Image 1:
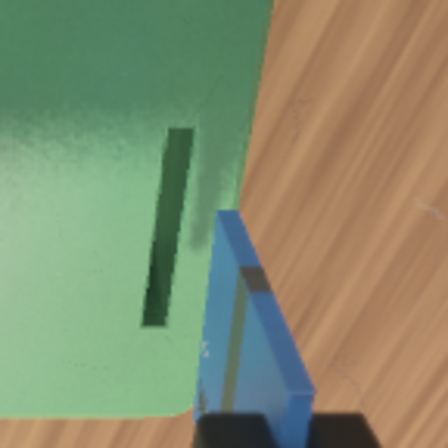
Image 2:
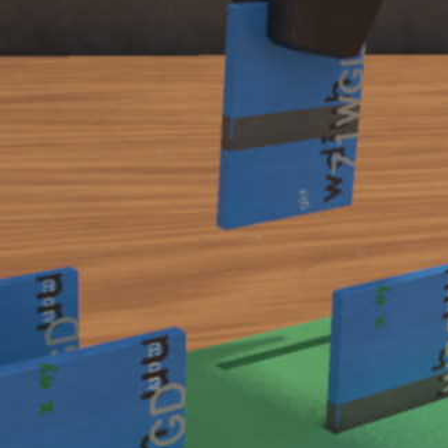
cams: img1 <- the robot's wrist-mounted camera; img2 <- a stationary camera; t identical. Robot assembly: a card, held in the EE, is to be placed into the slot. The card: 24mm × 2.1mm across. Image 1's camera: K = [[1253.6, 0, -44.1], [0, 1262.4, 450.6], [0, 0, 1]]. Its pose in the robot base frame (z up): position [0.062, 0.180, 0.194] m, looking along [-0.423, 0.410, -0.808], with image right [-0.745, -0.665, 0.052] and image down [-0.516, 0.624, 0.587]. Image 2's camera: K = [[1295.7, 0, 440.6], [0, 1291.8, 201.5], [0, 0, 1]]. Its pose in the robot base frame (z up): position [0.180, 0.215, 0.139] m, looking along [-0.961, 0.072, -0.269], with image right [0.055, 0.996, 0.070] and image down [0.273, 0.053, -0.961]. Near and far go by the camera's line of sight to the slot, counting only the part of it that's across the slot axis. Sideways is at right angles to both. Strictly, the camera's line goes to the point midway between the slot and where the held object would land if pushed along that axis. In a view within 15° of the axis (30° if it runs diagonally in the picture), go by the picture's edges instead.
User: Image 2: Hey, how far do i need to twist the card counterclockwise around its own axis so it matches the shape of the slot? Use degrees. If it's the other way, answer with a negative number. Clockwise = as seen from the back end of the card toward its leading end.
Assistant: -2.6

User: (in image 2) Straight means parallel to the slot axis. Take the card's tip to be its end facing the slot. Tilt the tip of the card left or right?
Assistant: Right

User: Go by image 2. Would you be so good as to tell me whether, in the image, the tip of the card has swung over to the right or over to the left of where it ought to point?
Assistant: It has swung 1.6° over to the left.

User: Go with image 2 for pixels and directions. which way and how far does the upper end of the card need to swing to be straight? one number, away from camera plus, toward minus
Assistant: +2.1°

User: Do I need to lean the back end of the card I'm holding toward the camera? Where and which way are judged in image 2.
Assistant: No.

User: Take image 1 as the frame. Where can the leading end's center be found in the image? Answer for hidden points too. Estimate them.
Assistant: (213, 318)

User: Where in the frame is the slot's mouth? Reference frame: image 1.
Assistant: (167, 232)

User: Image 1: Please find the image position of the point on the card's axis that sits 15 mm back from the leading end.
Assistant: (241, 400)

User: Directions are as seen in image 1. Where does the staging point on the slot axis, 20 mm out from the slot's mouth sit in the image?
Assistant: (204, 320)

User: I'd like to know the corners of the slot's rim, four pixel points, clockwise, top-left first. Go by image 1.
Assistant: (168, 129), (195, 129), (166, 326), (142, 326)

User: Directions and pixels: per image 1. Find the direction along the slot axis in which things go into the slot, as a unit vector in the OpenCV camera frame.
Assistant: [-0.05, -0.59, 0.81]

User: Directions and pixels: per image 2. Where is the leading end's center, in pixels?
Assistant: (286, 215)

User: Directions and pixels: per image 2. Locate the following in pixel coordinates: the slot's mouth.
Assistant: (288, 347)

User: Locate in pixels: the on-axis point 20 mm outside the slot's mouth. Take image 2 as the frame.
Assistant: (293, 222)

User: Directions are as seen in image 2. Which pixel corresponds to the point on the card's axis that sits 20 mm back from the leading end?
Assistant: (295, 84)

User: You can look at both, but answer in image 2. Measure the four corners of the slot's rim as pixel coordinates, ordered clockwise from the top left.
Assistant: (213, 362), (345, 328), (357, 334), (225, 369)

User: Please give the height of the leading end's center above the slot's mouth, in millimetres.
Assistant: 21.0 mm

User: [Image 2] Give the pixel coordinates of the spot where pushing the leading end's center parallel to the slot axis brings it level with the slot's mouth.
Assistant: (281, 347)

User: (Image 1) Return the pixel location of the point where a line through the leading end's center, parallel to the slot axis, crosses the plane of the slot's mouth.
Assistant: (174, 226)
